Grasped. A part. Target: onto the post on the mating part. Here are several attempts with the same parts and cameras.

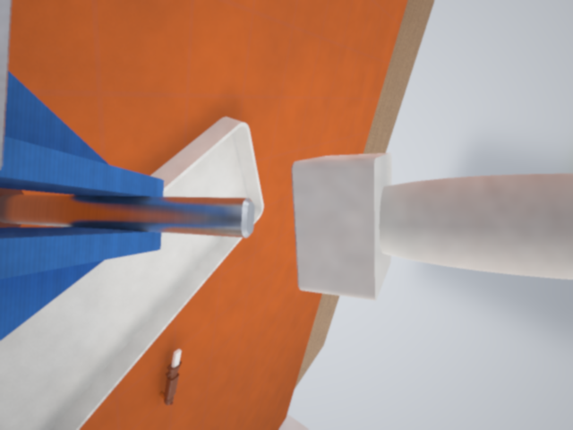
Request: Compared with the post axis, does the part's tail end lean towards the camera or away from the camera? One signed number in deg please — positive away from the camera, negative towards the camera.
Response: -4

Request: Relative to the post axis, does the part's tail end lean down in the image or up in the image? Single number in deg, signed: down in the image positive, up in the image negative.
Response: 0

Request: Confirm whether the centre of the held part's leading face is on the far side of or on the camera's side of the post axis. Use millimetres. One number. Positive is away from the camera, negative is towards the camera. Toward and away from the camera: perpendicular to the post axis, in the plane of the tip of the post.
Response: 4.1

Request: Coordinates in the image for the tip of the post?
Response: x=250, y=217

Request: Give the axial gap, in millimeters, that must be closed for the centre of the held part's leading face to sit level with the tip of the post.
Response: 8.6 mm

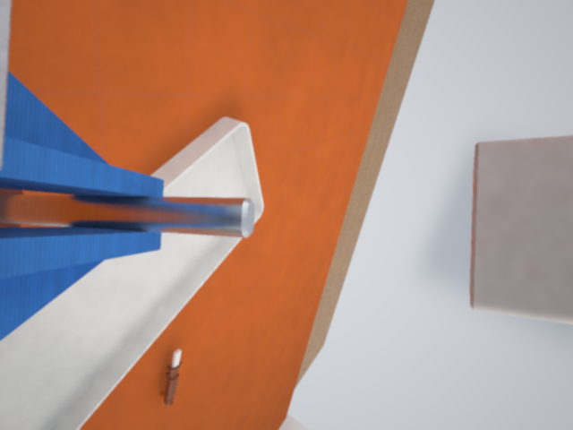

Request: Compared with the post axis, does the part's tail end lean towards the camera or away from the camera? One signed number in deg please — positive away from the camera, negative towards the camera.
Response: -9

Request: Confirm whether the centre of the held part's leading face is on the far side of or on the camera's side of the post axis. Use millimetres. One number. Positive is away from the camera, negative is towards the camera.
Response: 2.0

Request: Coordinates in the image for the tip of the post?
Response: x=250, y=217

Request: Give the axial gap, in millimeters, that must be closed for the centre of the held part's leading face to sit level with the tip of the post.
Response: 29.5 mm

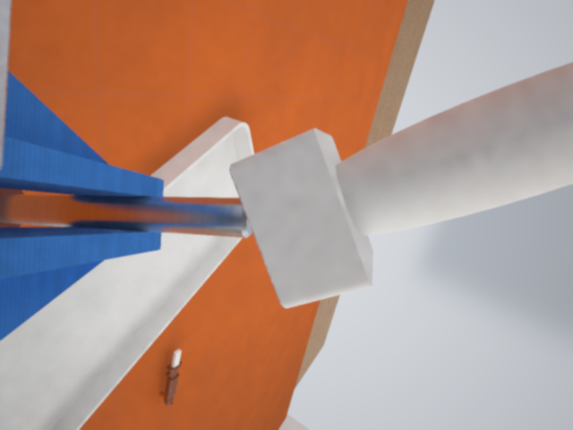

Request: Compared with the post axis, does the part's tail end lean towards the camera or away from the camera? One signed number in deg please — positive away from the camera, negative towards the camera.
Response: 1

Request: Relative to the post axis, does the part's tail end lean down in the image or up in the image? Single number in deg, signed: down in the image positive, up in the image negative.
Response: -20

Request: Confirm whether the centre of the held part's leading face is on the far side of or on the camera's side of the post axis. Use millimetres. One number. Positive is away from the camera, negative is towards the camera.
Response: -3.4

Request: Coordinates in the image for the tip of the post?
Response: x=250, y=217

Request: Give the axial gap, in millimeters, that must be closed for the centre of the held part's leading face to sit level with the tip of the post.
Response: 5.3 mm

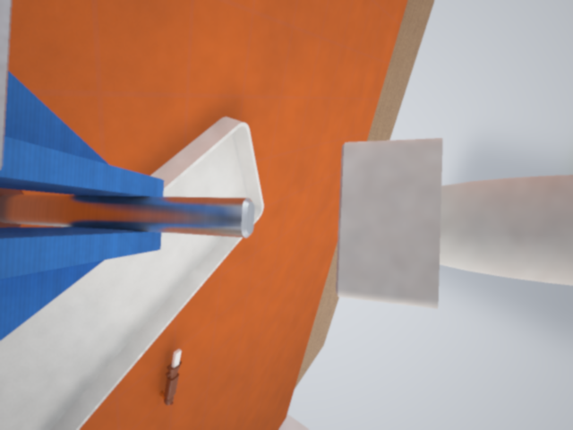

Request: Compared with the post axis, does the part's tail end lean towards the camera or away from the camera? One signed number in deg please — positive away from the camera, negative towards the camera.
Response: 0

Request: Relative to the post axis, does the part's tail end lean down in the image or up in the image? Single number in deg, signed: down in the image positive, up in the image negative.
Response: 0

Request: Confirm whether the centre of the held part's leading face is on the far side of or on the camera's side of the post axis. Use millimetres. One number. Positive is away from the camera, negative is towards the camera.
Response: 0.0

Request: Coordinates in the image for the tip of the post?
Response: x=250, y=217

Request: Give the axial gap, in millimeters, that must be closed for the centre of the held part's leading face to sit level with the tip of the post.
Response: 14.7 mm

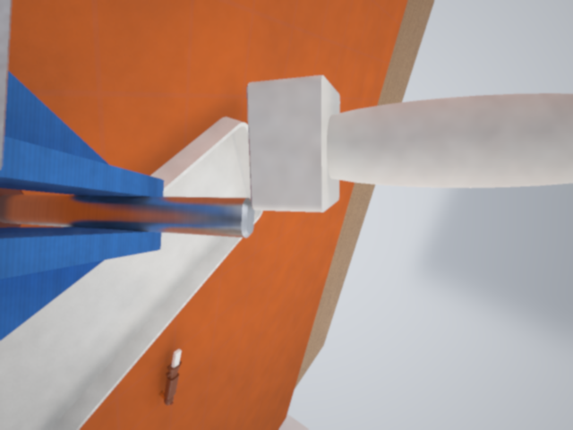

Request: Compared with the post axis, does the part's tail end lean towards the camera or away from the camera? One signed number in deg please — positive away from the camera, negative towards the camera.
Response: 2

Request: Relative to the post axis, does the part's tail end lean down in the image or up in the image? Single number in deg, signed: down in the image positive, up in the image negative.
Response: 0

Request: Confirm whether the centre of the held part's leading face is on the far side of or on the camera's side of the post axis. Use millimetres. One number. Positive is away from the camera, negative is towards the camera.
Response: 5.4

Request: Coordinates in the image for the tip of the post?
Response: x=250, y=217

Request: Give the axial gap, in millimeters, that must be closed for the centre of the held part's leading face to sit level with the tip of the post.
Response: 0.5 mm

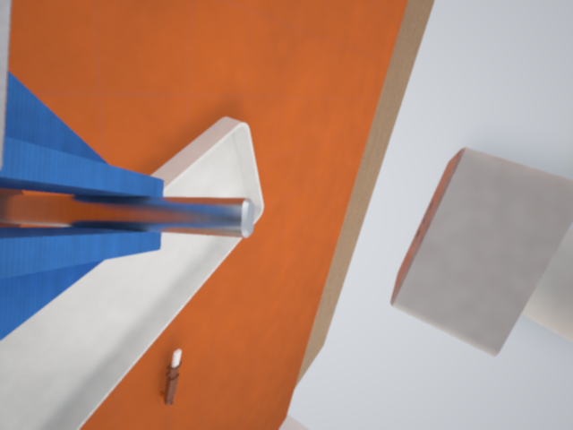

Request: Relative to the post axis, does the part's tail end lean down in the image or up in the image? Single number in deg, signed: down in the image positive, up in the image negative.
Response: 21

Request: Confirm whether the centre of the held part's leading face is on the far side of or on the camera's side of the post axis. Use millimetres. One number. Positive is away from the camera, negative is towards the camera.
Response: -1.2

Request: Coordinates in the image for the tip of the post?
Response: x=250, y=217

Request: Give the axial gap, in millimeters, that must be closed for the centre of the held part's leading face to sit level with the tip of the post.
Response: 23.7 mm

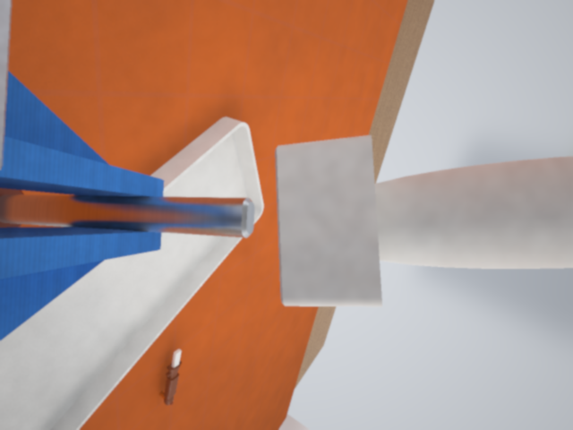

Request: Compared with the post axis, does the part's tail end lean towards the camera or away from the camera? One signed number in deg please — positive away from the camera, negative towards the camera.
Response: 6

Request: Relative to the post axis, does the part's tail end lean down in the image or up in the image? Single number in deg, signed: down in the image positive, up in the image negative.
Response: -5

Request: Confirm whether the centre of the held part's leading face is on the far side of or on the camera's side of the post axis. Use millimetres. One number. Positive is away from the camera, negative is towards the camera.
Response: -3.6

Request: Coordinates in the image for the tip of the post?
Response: x=250, y=217

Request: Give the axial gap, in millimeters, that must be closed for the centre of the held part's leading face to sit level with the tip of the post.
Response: 8.0 mm

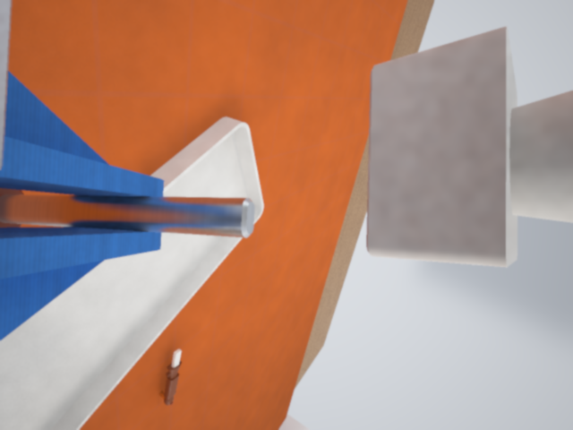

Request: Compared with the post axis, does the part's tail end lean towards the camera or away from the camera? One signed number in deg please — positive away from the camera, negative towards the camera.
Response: -17

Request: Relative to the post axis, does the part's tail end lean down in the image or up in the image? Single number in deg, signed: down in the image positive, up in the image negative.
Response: -3

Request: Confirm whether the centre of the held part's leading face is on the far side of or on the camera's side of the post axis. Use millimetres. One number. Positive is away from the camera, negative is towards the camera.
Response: -6.3

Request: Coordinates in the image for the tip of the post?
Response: x=250, y=217

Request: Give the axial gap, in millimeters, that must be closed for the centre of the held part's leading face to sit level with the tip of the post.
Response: 20.7 mm
